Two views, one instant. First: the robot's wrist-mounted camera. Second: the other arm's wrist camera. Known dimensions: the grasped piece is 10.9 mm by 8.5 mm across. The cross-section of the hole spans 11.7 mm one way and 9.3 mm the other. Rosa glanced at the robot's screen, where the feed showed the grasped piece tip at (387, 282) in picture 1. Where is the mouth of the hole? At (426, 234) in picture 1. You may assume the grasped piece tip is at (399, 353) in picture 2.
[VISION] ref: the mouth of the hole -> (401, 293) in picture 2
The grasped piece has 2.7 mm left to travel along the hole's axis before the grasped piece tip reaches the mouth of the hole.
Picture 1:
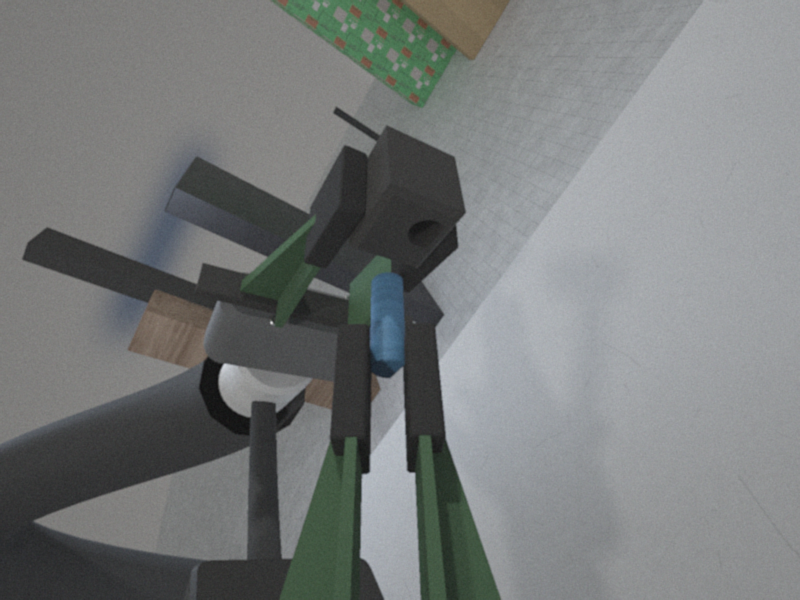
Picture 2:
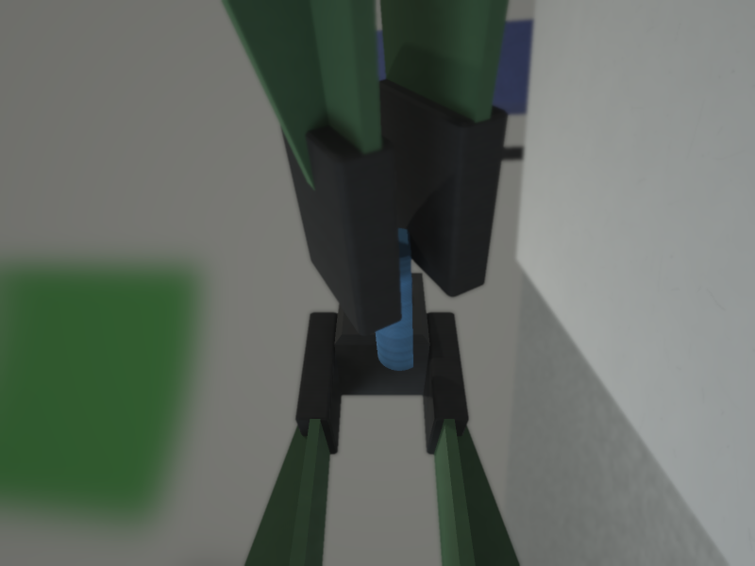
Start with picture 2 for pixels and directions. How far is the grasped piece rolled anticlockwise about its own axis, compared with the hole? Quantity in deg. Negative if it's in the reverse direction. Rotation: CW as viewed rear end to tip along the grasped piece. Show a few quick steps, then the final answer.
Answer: Across its tip, its midline runs from (384, 354) to (415, 353)
Matched to the hole, that would run from (384, 354) to (415, 353)
So it's rolled about 0°
=> 0
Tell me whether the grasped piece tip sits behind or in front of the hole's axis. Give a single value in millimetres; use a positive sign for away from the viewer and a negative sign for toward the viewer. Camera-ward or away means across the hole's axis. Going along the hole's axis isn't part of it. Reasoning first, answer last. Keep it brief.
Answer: Picture 2: tip at (399, 353), hole at (401, 293)
Picture 1: tip at (387, 282), hole at (426, 234)
Let g be the gap along the axis, d the offset away from picture 2's camera, and s the offset to the right in picture 2
s ≈ 0.4 mm
In picture 2 it looks -14.7 mm out along the axis: 0.7 g + 0.71 d = -14.7
In picture 1 it looks 14.1 mm out along the axis: 0.73 g - 0.52 d + 0.45 s = 14.1
Solving: g = 2.5 mm, d = -23.2 mm
=> -23.2
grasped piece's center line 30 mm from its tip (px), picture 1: (388, 359)
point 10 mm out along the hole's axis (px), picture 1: (429, 259)
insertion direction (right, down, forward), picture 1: [-0.06, -0.83, 0.56]
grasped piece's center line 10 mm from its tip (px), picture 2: (398, 325)
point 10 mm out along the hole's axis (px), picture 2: (402, 268)
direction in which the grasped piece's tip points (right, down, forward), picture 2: [0.06, 0.74, 0.67]
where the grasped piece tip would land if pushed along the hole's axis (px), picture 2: (399, 359)
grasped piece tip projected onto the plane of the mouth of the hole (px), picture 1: (387, 276)
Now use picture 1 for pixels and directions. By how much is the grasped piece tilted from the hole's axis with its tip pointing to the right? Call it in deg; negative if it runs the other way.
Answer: 1
